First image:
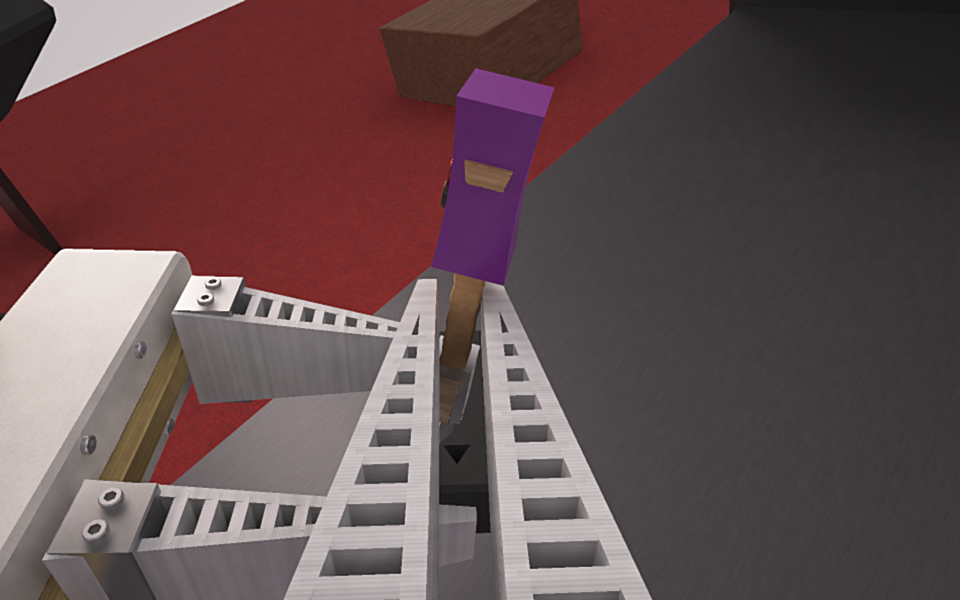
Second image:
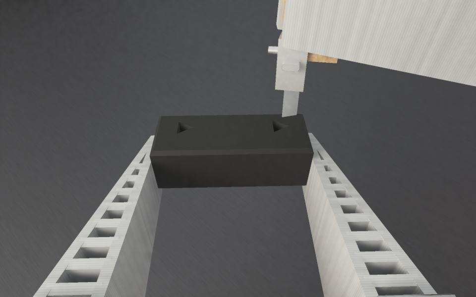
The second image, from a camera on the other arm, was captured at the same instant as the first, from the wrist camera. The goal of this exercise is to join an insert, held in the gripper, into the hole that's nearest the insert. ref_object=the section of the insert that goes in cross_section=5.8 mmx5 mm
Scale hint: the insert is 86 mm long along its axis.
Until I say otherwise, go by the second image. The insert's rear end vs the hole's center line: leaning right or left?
left

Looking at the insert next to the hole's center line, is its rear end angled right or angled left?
left

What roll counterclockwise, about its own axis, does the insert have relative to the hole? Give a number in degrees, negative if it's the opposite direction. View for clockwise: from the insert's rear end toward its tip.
-14

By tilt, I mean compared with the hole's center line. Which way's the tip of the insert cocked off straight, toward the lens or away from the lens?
Toward

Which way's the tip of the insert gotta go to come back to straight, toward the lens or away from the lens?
Away

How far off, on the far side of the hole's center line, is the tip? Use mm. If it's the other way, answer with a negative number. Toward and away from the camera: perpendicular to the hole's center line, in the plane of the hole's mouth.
-3.6

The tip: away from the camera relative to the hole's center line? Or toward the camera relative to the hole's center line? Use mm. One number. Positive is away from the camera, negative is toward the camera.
-3.6

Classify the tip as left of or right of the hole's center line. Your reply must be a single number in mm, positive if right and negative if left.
2.8

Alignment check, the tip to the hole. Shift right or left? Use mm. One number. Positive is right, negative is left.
-2.8
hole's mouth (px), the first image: [456, 451]
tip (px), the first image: [439, 435]
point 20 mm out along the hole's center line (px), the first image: [455, 397]
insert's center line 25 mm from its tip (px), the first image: [454, 361]
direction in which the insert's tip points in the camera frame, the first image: [-0.17, 0.77, 0.61]
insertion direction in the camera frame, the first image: [0.00, 0.78, 0.62]
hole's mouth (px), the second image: [278, 125]
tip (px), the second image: [287, 114]
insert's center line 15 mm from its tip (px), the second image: [291, 74]
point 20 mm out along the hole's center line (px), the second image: [283, 81]
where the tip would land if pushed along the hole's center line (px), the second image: [284, 132]
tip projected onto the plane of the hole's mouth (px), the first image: [440, 458]
